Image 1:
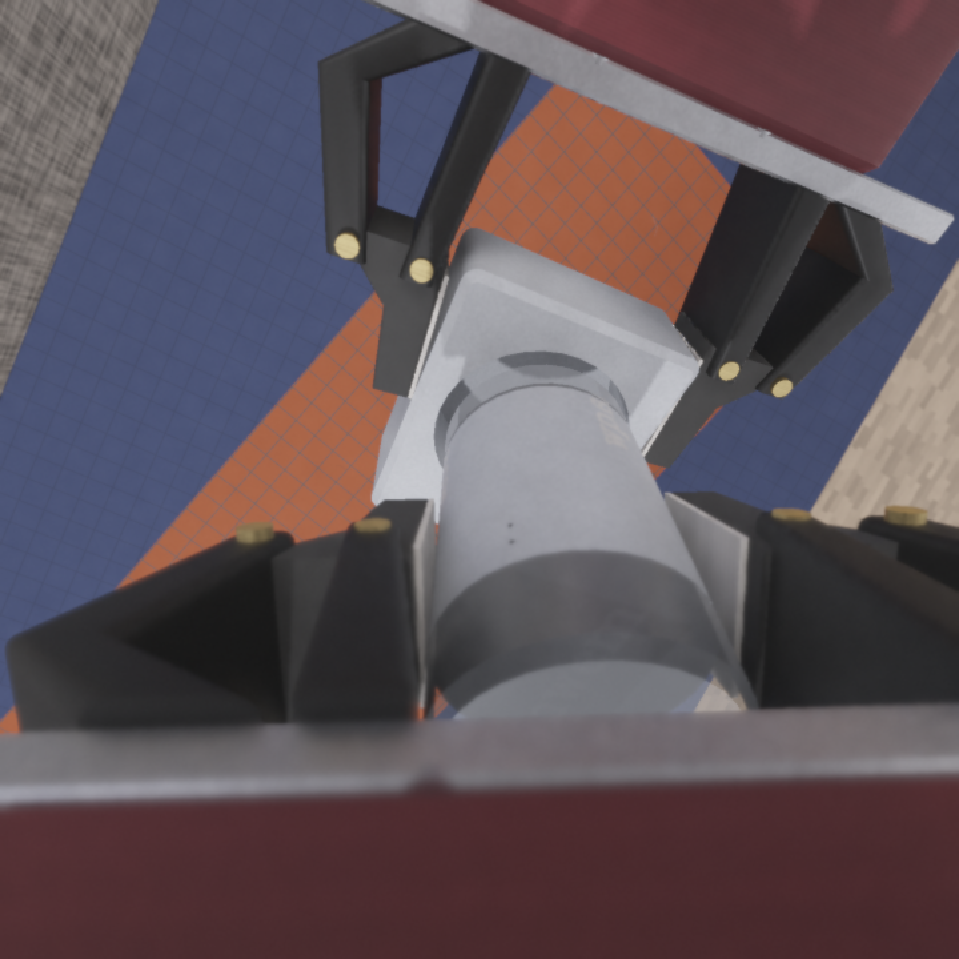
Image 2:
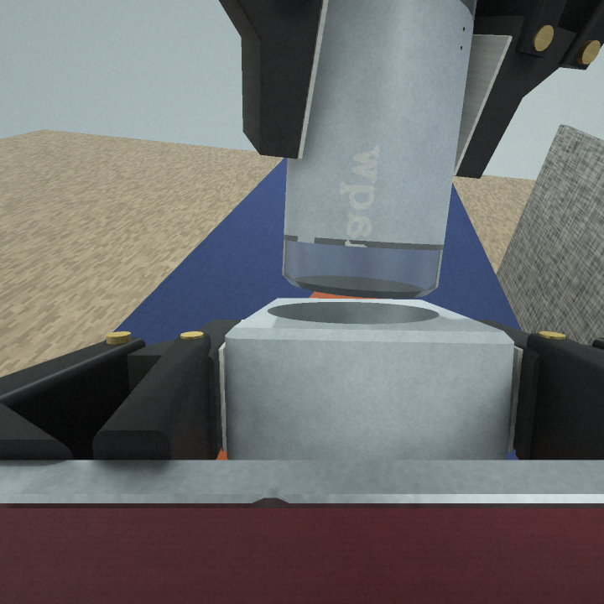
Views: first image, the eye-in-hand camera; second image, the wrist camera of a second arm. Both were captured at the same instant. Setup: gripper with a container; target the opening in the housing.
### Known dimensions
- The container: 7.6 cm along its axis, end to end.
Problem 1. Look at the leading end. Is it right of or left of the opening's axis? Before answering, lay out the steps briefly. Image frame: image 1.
Leading end at (535, 445), opening at (531, 439)
Gap along the axis ≈ 7.6 mm
Pushed straight in, it lands at (532, 427)
Its miss has a component of 2.9 px right
Scale that way ≈ 4.08 px/mm
Offset = 2.9 / 4.08 = 0.7 mm
Answer: Right
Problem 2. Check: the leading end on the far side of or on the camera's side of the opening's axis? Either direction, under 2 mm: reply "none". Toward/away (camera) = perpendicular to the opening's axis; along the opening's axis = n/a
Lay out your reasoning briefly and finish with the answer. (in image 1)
Image 1: leading end at (535, 445), opening at (531, 439)
Image 2: leading end at (357, 285), opening at (350, 310)
Let g be the gap along the axis, d the offset away from image 1's camera, and s the offset to the right in image 1
s ≈ 0.7 mm
In image 1 it looks 1.6 mm out along the axis: 0.6 g + 0.8 d = 1.6
In image 2 it looks 7.1 mm out along the axis: 0.99 g + 0.1 d - 0.08 s = 7.1
Solving: g = 7.6 mm, d = -3.7 mm
Answer: Camera's side
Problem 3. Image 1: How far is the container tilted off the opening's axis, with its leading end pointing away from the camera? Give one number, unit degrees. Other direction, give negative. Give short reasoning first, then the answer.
Leading end at (535, 445)
50 mm back along its center line: (562, 603)
If it were straight, that would be at (565, 625)
The difference has a component of 20.4 px towards the camera
At about 3.65 px/mm, that's 20.4 / 3.65 = 5.6 mm
Its back end leans asin(5.6 / 50) = 6° that way, so its leading end points away from the camera
Answer: 6
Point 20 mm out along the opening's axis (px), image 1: (539, 492)
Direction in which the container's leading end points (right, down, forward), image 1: [-0.01, -0.56, 0.83]
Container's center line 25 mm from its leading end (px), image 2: (365, 192)
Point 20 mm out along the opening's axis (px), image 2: (351, 240)
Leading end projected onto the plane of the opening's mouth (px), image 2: (356, 311)
